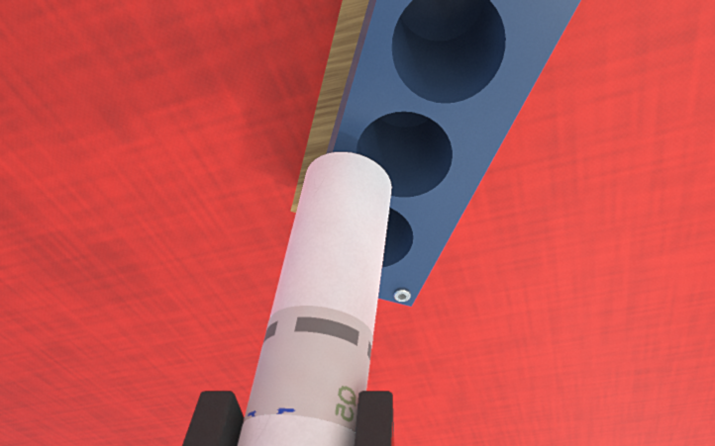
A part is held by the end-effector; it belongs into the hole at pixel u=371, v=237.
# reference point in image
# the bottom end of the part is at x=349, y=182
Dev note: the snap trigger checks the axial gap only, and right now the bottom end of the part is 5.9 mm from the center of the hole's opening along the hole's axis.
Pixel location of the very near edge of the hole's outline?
x=375, y=203

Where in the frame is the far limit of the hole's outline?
x=367, y=267

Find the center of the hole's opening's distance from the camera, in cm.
15.9 cm

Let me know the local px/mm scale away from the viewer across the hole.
2.5

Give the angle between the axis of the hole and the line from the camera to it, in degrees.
40

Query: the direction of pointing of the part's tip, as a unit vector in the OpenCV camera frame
[0.08, -0.85, 0.52]

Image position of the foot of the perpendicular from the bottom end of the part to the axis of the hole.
x=370, y=250

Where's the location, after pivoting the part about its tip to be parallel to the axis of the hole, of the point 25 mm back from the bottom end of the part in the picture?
x=340, y=243

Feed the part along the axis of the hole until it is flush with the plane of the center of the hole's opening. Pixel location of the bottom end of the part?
x=351, y=170

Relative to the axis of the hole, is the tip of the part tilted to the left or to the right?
right

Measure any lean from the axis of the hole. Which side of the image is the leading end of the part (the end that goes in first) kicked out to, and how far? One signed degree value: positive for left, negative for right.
-3°

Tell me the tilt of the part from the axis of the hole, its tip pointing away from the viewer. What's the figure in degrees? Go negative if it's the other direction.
-12

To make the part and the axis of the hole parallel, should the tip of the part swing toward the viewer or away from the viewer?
away

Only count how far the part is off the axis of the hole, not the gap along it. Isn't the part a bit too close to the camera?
Yes

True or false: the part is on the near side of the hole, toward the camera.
True

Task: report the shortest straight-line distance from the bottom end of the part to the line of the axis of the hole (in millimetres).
24.6
